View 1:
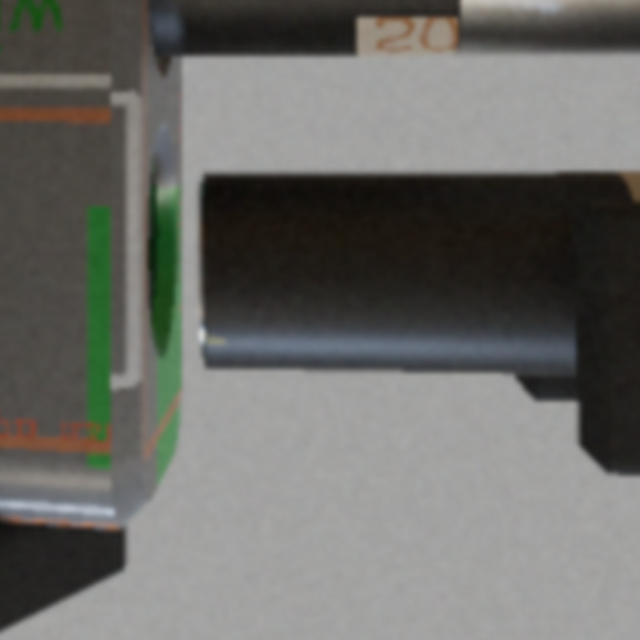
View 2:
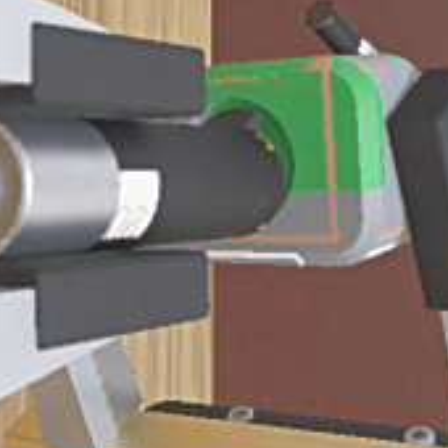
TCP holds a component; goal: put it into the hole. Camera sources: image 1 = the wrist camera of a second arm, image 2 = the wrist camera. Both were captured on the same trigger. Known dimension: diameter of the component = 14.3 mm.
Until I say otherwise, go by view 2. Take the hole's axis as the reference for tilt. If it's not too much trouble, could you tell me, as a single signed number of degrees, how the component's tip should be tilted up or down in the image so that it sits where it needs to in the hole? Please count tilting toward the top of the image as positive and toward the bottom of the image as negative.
+5°
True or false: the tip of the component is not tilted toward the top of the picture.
True
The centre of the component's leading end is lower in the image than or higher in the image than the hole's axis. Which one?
Lower
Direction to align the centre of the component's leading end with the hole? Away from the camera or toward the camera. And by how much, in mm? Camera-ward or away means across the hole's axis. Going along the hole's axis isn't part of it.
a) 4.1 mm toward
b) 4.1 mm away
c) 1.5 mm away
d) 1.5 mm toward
c
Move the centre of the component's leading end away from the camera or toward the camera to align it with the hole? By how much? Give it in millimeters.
1.5 mm away
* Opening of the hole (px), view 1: (163,240)
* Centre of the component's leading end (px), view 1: (199,269)
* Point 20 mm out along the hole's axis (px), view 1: (443,248)
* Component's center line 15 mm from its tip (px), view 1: (411,271)
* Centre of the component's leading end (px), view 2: (236,182)
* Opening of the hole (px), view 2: (233,164)
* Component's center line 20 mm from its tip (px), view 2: (149,184)
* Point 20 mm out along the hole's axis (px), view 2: (150,180)
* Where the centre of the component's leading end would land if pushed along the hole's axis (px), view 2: (246,180)
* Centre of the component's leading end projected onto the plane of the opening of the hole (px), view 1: (160,268)
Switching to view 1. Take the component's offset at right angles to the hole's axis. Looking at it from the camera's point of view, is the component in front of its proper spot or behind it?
front
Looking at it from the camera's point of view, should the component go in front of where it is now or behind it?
behind
